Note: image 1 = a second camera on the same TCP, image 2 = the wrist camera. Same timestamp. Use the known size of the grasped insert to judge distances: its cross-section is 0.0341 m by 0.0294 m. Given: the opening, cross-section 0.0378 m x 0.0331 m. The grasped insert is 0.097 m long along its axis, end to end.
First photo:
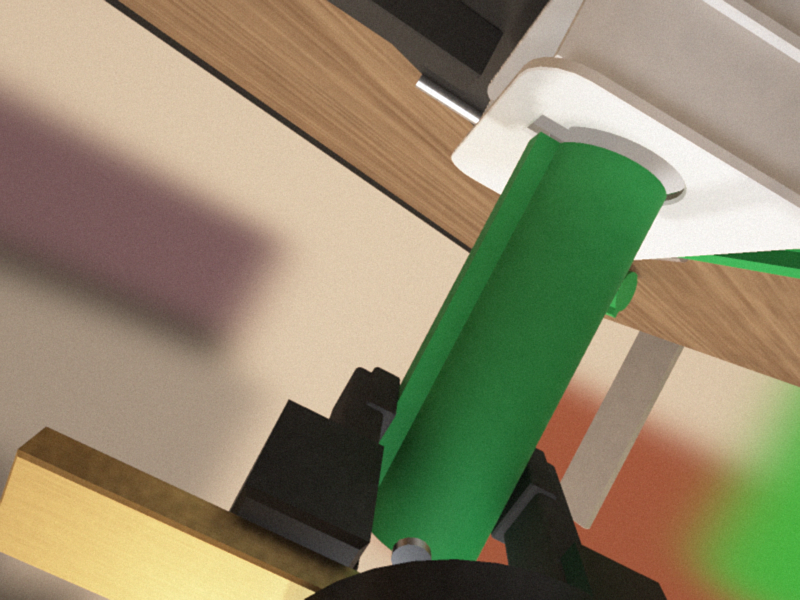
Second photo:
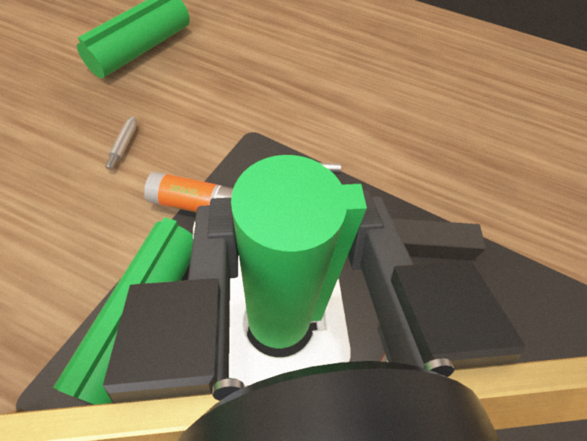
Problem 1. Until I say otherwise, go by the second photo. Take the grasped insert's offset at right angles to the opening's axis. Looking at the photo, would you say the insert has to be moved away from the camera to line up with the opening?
No
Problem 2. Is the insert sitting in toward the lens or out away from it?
out
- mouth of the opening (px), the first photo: (610, 168)
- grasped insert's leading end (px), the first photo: (604, 176)
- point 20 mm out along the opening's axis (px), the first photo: (570, 243)
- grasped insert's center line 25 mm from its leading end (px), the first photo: (555, 268)
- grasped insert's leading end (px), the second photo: (279, 316)
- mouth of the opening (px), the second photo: (279, 320)
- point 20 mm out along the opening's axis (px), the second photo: (280, 306)
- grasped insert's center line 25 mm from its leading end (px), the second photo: (280, 297)
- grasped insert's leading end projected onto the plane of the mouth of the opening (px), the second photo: (279, 317)
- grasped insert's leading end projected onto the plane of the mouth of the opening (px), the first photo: (607, 170)
